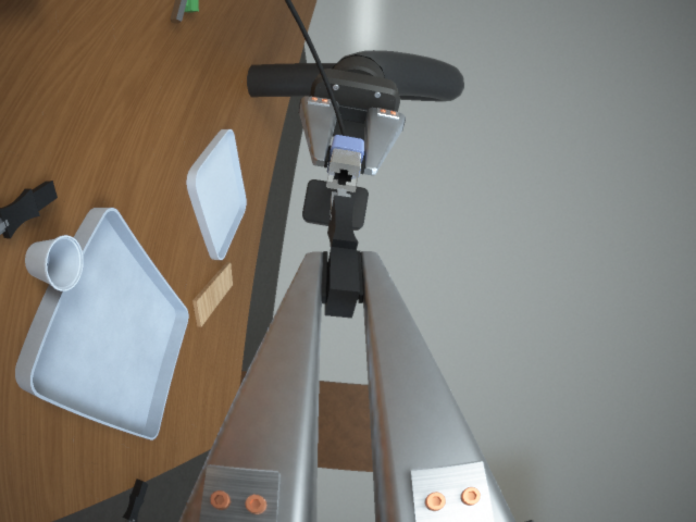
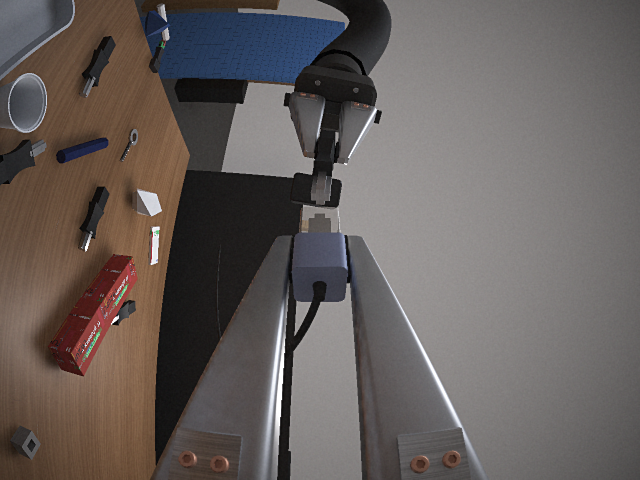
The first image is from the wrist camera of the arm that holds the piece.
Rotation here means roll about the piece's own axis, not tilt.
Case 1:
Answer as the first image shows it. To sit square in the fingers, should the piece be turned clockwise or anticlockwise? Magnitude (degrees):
anticlockwise, 10°
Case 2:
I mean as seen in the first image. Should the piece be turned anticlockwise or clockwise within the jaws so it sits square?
anticlockwise
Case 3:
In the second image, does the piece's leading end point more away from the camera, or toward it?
toward
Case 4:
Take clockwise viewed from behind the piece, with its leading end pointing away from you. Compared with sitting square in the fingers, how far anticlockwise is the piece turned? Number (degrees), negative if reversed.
-10
